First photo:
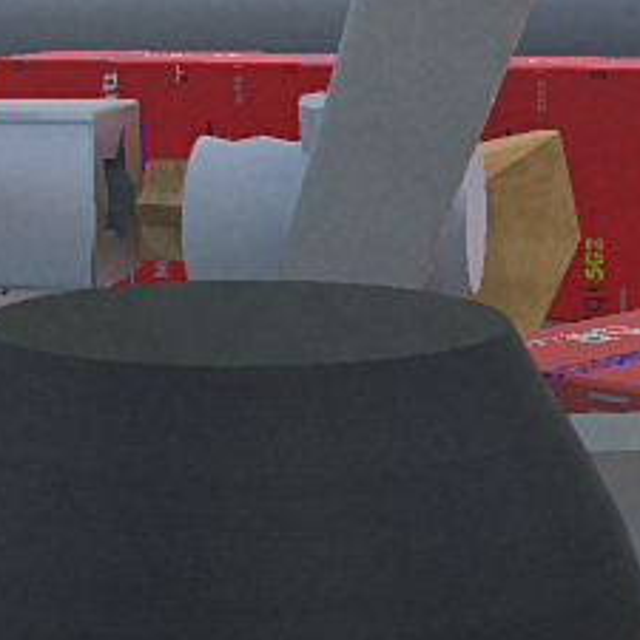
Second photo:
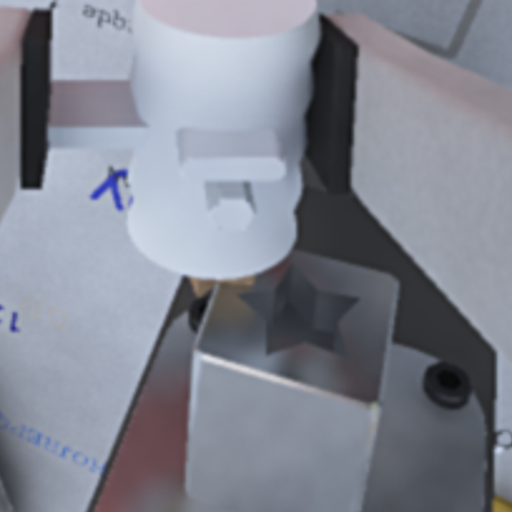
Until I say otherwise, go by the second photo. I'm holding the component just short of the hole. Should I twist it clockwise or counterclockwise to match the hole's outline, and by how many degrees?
Clockwise, 21 degrees.
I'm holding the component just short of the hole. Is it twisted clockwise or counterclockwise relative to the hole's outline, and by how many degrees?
Counterclockwise, 21 degrees.
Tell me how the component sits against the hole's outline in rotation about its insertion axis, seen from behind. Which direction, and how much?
Counterclockwise, 21 degrees
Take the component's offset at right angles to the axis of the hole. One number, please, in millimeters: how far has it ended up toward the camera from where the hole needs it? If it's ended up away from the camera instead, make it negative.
-6 mm
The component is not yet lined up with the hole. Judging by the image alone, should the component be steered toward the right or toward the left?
Toward the right
